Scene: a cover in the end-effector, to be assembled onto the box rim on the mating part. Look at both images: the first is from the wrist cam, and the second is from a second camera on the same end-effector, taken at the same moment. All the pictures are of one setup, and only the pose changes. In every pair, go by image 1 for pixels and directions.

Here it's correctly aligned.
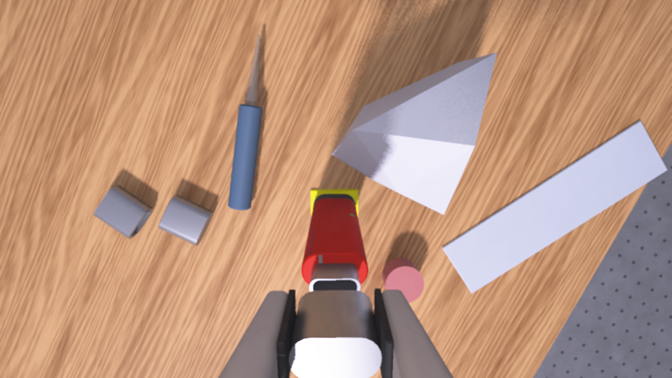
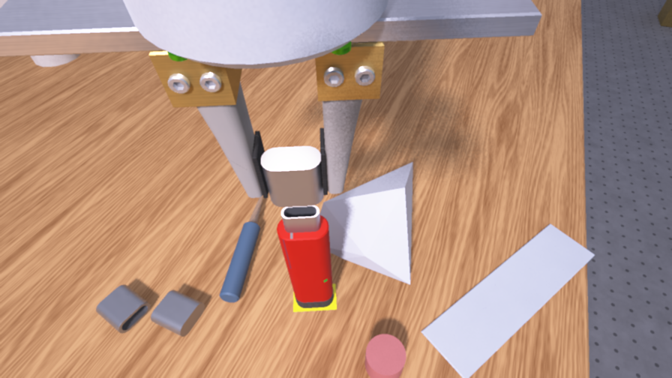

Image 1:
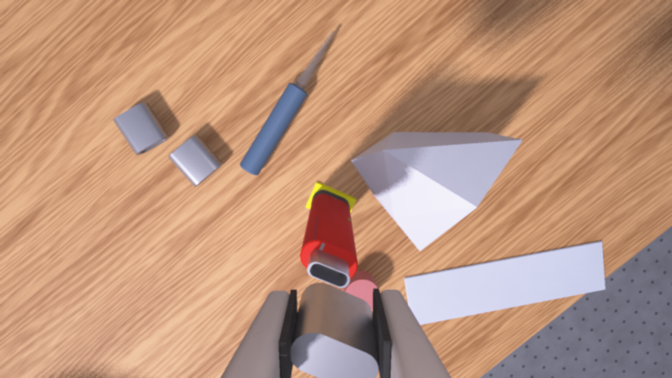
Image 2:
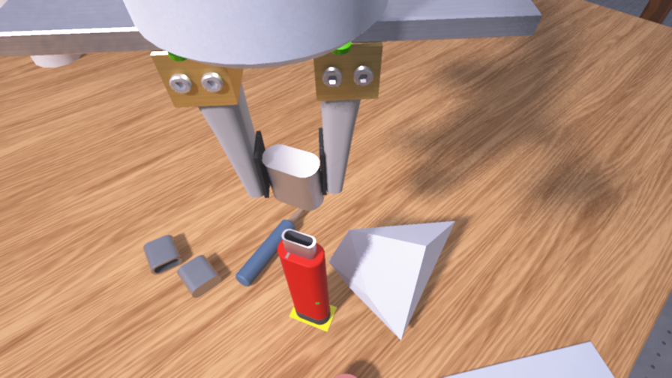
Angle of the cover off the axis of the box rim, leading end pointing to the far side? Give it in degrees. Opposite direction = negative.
-3
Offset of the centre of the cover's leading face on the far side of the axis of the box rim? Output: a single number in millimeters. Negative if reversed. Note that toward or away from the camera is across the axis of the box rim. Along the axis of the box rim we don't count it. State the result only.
-4
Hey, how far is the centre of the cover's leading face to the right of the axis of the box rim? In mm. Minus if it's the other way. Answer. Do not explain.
3
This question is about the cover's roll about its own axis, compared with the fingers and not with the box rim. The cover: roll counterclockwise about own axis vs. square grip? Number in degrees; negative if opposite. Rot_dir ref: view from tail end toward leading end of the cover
-26
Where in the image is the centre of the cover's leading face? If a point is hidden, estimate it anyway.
(336, 306)
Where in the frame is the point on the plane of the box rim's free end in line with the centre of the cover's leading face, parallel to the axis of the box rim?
(335, 265)
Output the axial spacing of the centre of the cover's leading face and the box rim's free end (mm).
28

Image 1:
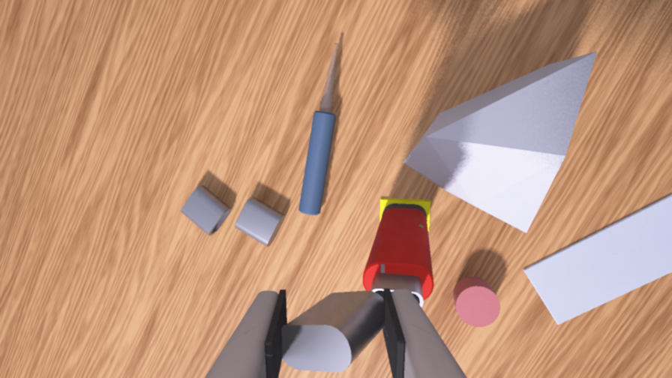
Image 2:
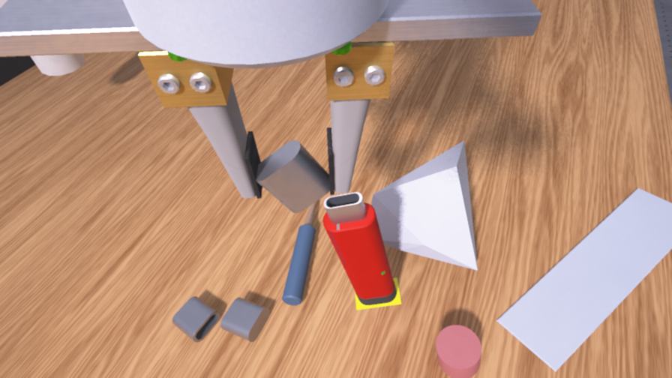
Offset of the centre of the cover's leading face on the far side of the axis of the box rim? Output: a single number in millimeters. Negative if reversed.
2
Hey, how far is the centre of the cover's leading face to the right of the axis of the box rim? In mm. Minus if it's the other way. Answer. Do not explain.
-11
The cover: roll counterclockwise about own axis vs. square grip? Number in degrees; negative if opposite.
15
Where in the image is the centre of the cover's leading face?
(355, 310)
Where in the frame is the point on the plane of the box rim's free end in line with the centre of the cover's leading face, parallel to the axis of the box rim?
(359, 297)
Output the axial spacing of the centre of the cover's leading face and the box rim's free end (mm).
8

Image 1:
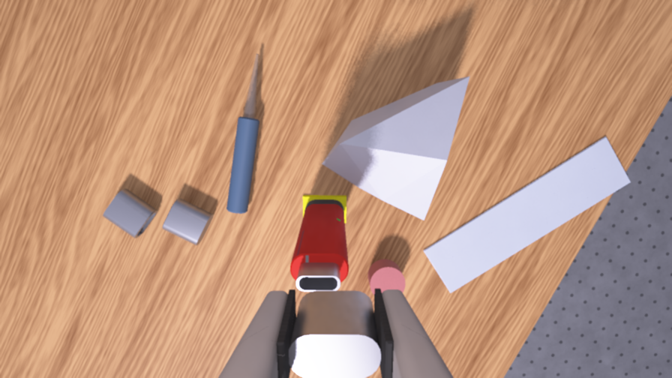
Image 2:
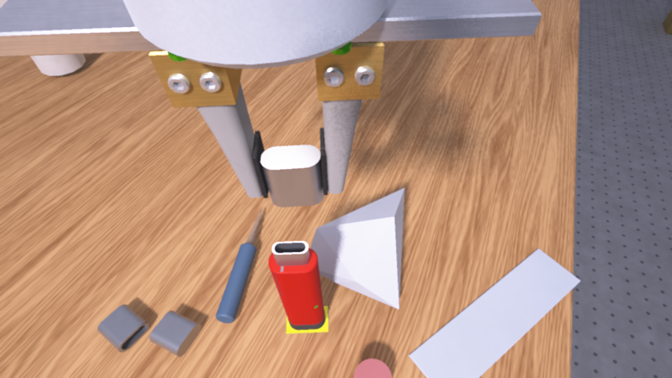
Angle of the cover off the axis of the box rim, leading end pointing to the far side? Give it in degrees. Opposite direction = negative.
2
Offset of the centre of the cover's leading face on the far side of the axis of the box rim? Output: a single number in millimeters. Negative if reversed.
-7
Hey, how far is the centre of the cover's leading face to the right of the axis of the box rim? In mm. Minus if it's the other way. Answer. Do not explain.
6
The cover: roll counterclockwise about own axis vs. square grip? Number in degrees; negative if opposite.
0
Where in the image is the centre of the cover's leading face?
(336, 308)
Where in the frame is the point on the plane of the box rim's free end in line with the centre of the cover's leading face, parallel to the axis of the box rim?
(335, 265)
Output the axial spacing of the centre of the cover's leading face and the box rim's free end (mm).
29

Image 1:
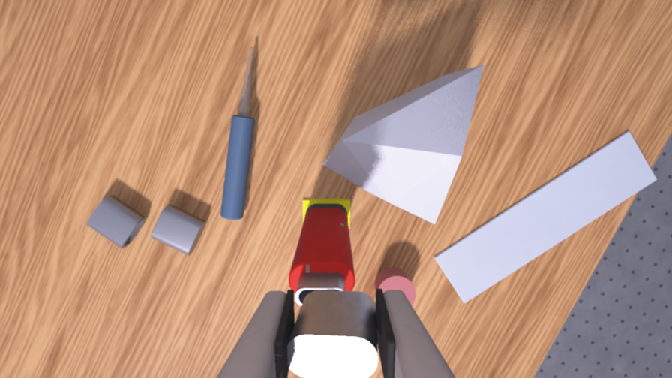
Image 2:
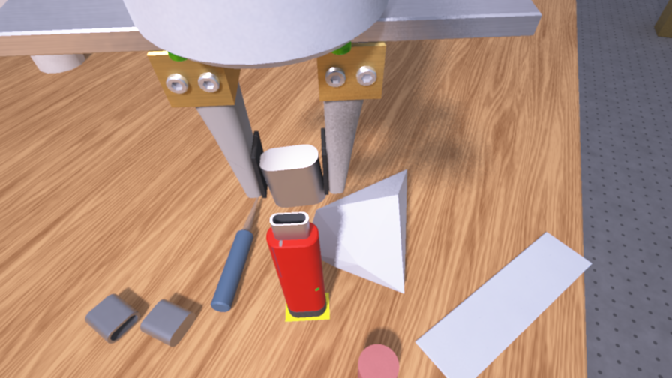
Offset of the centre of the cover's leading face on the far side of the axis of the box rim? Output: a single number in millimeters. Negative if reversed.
-3
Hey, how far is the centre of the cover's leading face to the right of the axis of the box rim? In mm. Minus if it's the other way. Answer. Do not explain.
6
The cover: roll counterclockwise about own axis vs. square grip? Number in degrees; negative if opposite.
0
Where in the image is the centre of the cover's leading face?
(339, 308)
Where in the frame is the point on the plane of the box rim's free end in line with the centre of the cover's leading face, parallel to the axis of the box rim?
(338, 288)
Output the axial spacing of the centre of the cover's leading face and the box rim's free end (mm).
12
